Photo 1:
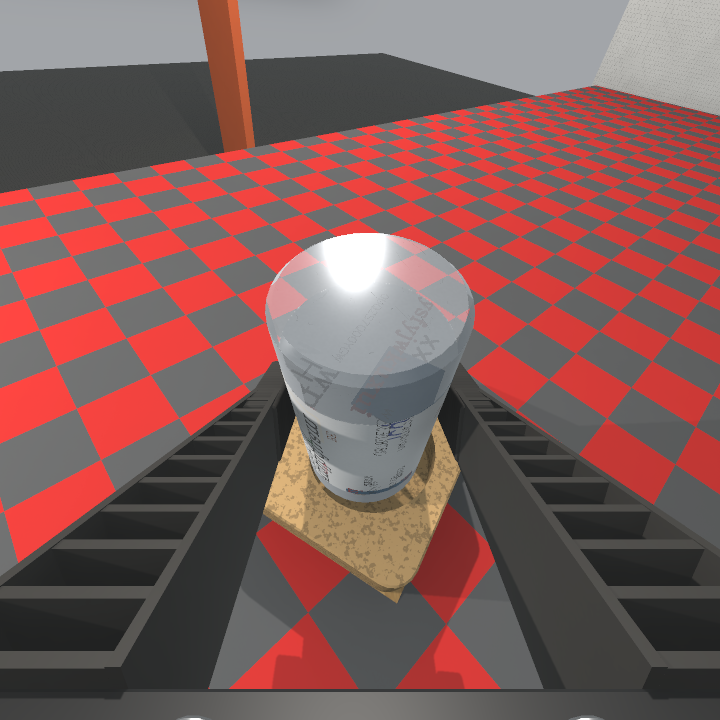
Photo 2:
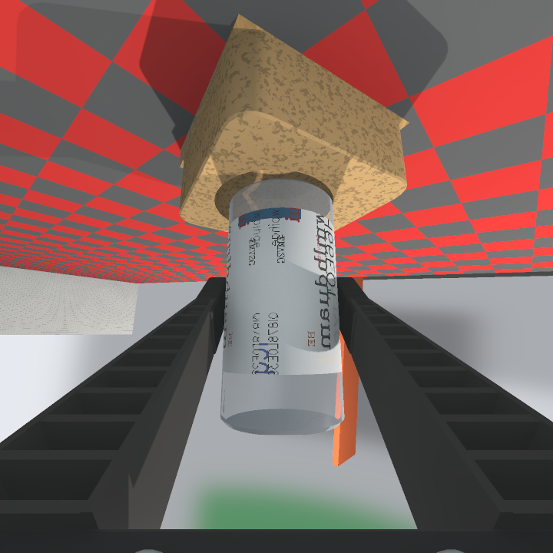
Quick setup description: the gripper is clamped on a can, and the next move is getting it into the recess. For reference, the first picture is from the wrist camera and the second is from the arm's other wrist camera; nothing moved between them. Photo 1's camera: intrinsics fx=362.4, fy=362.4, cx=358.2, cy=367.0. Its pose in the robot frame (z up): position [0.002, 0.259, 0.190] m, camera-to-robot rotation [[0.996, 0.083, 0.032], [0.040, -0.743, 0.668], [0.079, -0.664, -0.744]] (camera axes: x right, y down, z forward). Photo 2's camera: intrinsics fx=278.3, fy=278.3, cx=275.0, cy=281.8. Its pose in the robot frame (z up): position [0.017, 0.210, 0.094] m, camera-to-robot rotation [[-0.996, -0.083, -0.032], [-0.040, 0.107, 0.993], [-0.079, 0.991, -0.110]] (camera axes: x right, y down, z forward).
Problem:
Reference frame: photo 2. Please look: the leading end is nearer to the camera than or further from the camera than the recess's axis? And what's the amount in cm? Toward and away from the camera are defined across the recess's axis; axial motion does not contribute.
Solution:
nearer, 0.03 cm
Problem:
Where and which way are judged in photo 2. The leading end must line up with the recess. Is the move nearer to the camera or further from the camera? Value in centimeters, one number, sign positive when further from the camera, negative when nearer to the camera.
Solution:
0.03
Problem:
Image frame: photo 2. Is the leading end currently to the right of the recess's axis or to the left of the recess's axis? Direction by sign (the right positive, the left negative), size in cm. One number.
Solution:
0.34
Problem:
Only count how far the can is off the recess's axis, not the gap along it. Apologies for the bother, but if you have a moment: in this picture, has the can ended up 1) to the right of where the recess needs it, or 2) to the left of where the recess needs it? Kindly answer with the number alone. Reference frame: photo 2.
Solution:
1
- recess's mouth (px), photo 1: [371, 446]
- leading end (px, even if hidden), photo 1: [364, 446]
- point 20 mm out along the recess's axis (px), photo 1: [373, 428]
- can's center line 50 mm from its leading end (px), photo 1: [366, 393]
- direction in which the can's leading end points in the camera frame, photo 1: [0.00, 0.56, 0.83]
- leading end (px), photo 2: [280, 206]
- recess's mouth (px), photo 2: [274, 206]
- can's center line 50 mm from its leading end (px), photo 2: [281, 305]
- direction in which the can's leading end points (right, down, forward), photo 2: [0.00, -0.97, 0.25]
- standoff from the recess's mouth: 0.02 cm
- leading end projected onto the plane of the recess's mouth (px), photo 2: [280, 206]
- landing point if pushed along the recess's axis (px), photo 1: [364, 447]
